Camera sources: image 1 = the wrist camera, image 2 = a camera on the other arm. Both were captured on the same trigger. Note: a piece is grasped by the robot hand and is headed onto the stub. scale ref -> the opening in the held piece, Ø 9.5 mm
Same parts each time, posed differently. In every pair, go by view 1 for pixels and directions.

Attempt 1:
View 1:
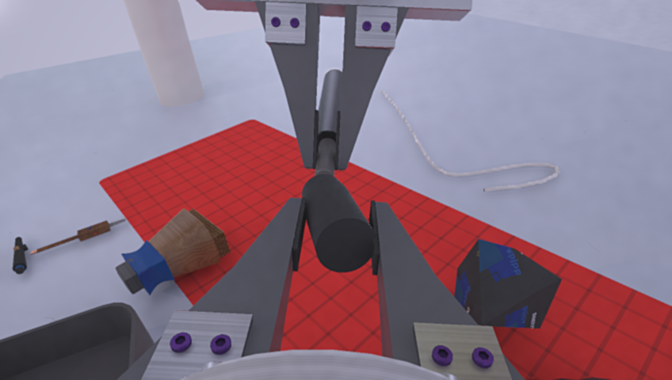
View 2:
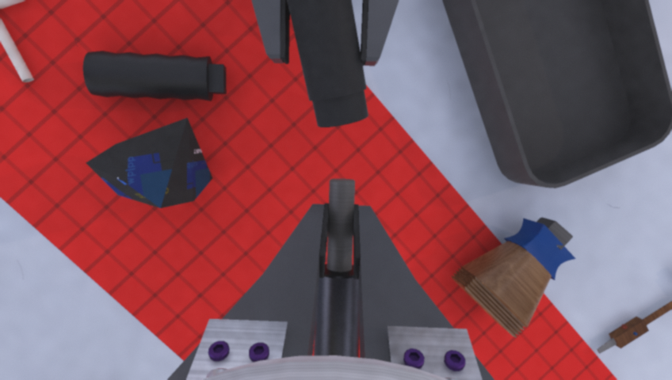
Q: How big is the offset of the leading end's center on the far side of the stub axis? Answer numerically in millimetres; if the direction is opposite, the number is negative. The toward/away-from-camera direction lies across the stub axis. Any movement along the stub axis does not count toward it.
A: -4.9
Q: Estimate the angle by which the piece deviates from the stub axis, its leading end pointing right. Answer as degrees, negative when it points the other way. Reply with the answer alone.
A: -12
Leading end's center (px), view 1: [322, 193]

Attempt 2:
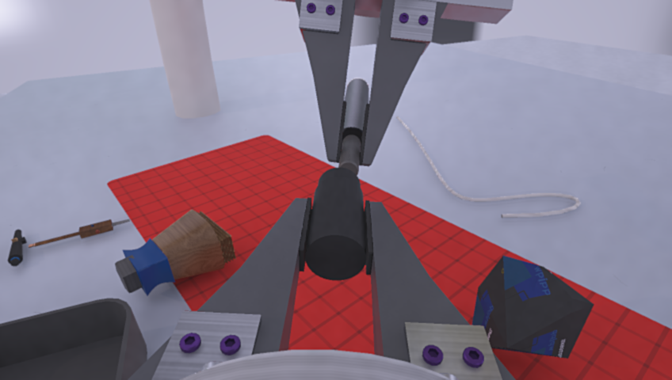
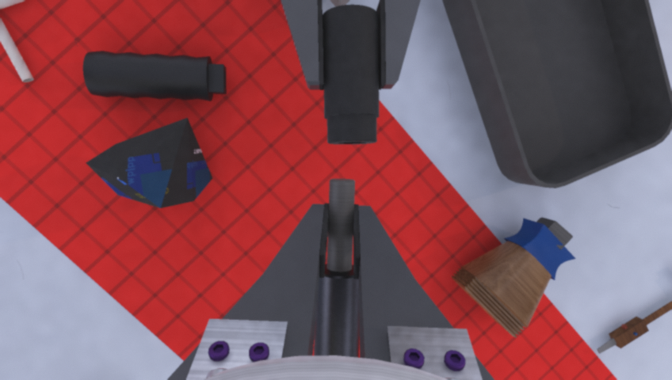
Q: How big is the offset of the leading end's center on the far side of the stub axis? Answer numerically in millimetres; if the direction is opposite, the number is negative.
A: 0.7
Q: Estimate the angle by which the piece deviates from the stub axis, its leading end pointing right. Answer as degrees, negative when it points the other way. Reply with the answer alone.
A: -3
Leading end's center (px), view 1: [339, 185]

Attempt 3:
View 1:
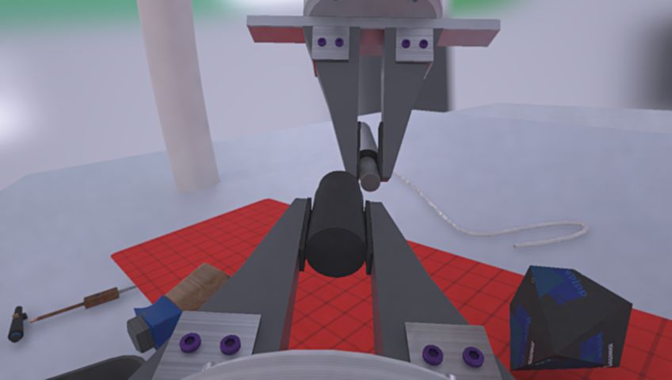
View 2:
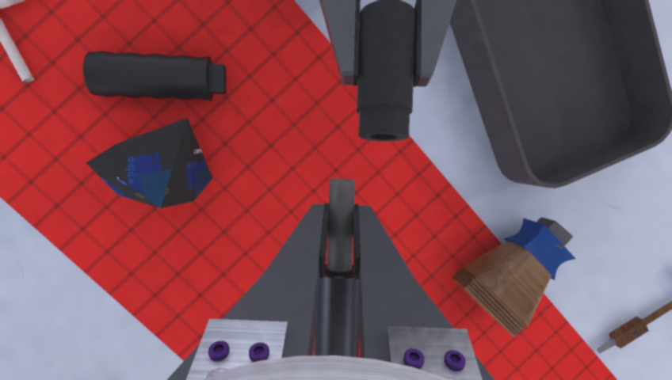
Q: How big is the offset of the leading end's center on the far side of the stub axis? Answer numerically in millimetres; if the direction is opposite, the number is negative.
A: -2.6
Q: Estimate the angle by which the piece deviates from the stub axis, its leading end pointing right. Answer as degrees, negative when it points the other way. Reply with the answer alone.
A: 1
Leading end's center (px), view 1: [339, 189]

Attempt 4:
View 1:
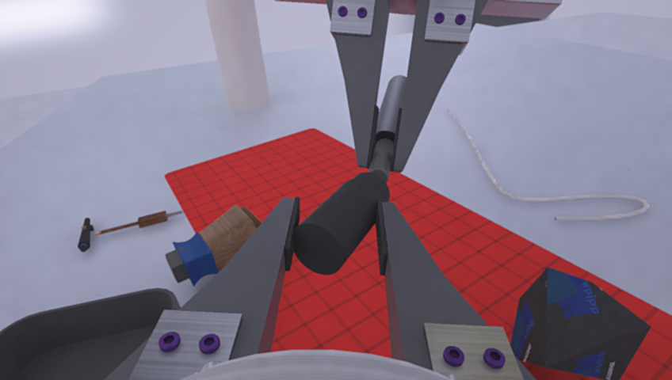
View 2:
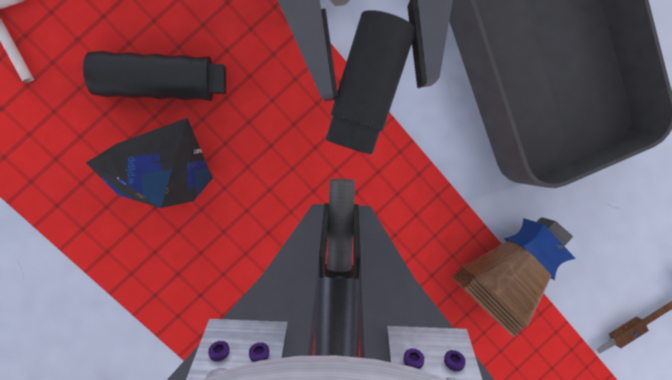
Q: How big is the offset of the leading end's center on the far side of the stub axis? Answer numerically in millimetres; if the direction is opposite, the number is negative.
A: 0.6
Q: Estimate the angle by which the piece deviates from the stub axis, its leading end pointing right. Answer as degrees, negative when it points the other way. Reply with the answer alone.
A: 16
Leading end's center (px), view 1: [370, 191]

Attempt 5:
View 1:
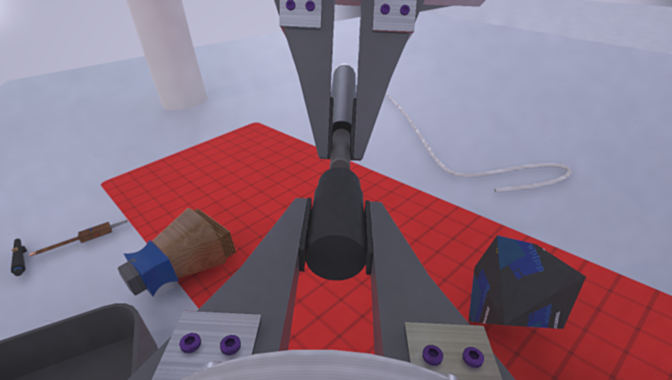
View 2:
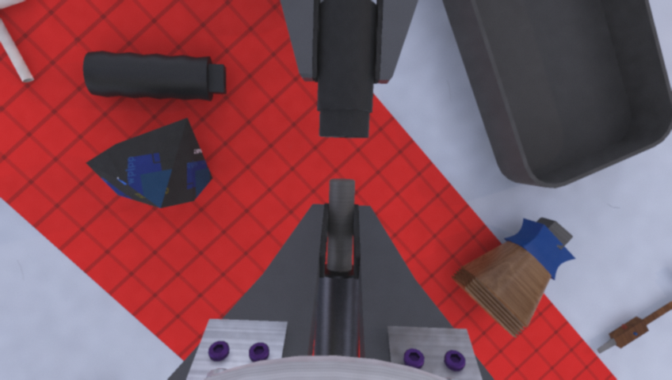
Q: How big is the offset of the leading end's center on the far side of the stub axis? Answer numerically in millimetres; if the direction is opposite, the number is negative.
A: 0.0
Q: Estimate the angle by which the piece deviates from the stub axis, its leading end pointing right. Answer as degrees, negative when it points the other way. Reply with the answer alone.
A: 0
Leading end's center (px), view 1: [339, 185]

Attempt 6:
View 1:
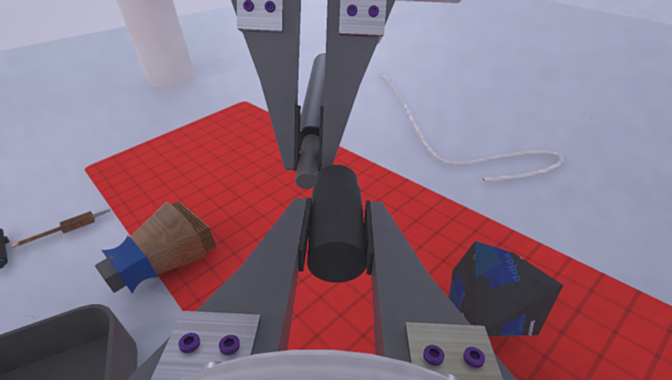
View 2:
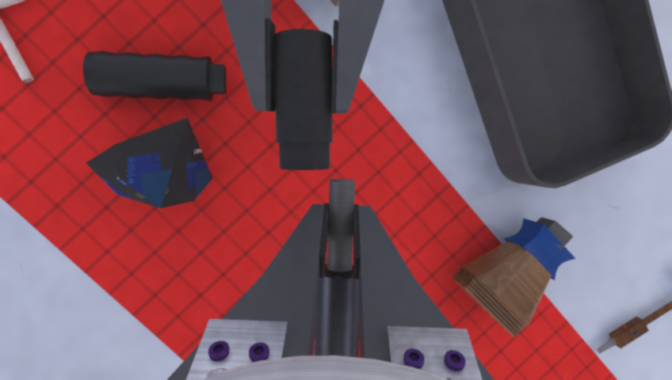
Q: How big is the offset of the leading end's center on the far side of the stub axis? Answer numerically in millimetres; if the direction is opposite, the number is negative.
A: -4.2
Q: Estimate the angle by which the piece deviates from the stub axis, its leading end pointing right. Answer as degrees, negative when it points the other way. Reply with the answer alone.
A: -2
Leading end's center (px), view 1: [336, 181]
